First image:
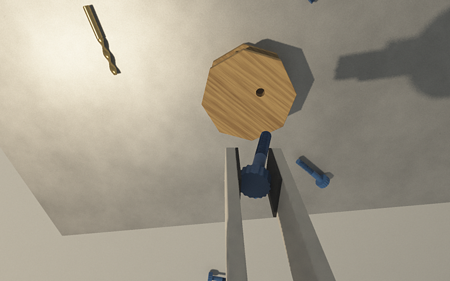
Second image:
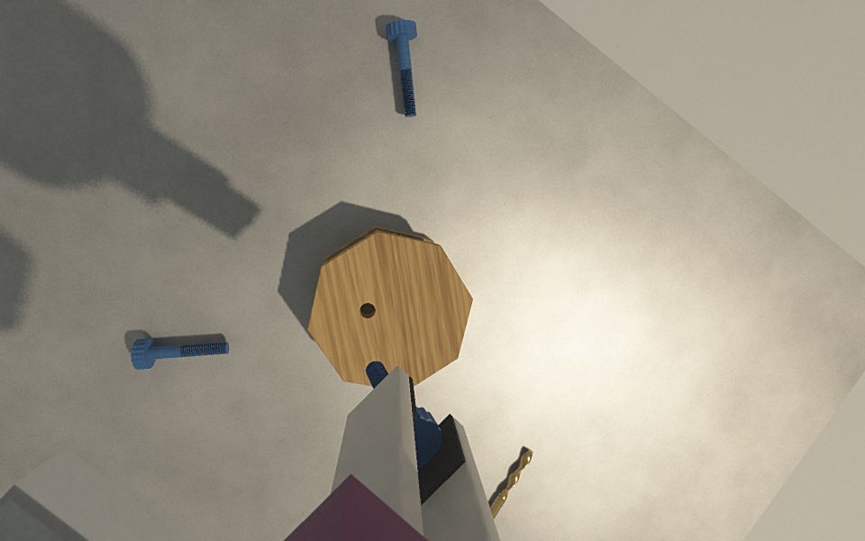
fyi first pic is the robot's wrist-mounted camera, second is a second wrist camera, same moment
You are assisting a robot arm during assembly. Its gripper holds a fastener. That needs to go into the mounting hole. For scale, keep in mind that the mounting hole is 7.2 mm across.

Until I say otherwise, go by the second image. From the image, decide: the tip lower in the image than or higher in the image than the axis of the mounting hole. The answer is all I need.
Lower

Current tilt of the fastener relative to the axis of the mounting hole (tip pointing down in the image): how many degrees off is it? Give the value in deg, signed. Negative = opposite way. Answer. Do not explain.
-5

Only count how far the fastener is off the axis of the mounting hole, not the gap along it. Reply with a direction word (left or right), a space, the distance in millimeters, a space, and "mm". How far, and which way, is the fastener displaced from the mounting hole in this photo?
right 1 mm

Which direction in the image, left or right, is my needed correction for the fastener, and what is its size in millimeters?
Left, 1 mm
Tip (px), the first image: [266, 135]
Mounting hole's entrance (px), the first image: [260, 92]
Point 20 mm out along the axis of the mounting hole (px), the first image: [262, 101]
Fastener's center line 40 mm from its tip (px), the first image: [253, 183]
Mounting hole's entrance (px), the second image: [367, 310]
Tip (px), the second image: [374, 369]
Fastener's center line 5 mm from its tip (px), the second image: [378, 376]
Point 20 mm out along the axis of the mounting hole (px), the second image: [368, 322]
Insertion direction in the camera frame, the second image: [-0.14, -0.16, 0.98]
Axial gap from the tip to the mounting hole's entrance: 72 mm
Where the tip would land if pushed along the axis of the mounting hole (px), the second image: [370, 312]
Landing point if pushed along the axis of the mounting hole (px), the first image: [258, 92]

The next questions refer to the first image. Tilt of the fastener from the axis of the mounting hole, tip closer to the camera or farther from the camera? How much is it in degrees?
Closer, 1°
